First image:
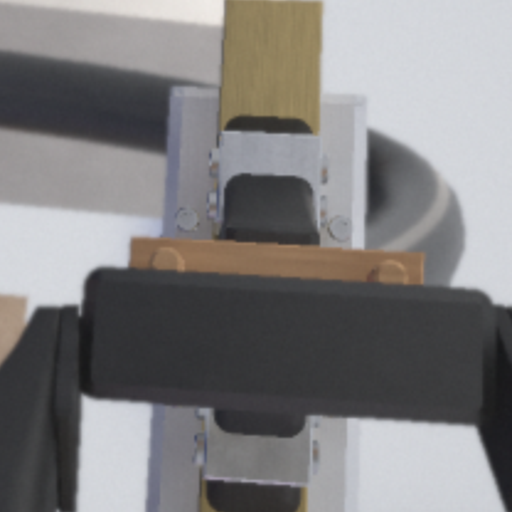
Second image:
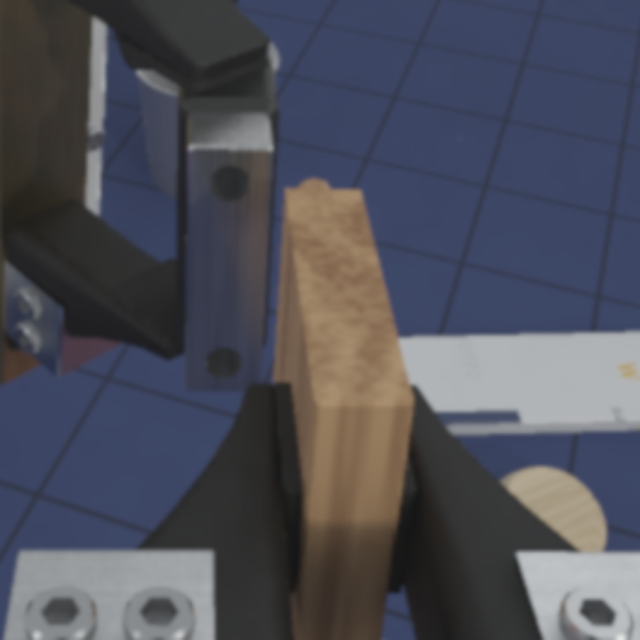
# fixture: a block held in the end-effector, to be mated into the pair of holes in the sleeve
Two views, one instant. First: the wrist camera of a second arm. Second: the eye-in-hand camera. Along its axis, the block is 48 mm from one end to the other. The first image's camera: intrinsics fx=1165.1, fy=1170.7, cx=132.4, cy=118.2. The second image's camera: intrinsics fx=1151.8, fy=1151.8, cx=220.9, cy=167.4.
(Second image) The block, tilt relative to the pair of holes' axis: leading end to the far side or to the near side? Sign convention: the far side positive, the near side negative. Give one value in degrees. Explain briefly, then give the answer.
Leading end at [305, 286]
30 mm back along its center line: [328, 438]
If it were straight, that would be at [328, 438]
The difference has a component of 0.0 px to the far side
At about 6.79 px/mm, that's 0.0 / 6.79 = 0.0 mm
Its tail end leans asin(0.0 / 30) = 0° that way
Answer: 0
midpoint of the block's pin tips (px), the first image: [277, 270]
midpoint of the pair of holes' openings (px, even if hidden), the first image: [273, 352]
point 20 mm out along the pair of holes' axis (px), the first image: [266, 357]
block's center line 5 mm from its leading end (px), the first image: [275, 273]
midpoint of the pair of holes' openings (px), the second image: [226, 277]
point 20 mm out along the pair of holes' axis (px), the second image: [230, 369]
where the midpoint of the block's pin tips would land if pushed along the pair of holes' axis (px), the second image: [304, 276]
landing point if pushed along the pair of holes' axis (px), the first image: [278, 268]
